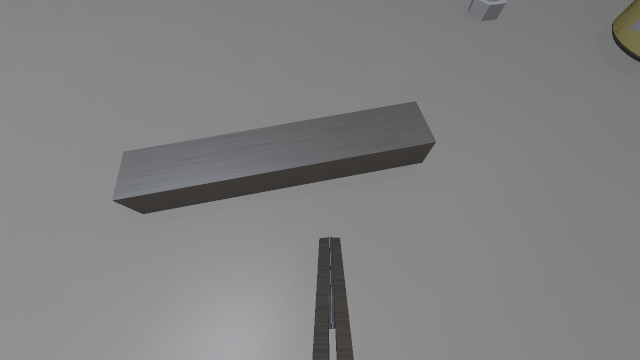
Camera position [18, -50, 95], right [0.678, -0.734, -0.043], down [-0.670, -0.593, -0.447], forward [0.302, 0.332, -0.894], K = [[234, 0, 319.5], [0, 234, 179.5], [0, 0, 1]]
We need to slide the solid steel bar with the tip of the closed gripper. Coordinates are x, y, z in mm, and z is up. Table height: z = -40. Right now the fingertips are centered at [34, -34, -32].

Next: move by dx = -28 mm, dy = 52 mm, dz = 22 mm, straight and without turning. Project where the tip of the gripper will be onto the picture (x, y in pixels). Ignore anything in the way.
[210, 209]

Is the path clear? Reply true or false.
true

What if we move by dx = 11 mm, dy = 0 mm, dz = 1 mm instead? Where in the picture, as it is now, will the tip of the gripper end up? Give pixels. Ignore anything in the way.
[343, 233]
